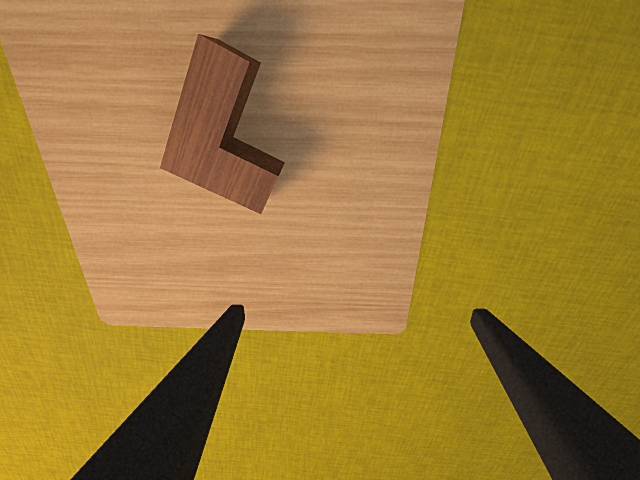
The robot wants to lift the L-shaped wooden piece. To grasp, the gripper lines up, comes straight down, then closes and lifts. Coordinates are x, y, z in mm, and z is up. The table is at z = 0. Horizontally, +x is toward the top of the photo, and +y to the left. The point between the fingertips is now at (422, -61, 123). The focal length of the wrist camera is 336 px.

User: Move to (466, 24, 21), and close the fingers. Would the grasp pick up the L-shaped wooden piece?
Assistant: Yes
